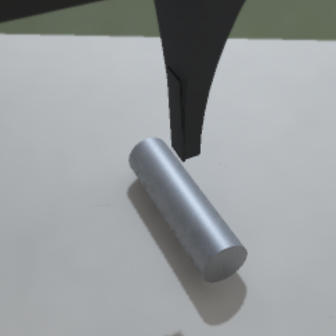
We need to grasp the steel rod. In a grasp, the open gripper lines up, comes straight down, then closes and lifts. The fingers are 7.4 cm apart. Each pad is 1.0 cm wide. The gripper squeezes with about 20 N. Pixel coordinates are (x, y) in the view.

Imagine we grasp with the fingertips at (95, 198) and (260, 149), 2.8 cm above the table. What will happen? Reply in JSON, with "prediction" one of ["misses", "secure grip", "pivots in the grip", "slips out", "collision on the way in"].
{"prediction": "misses"}
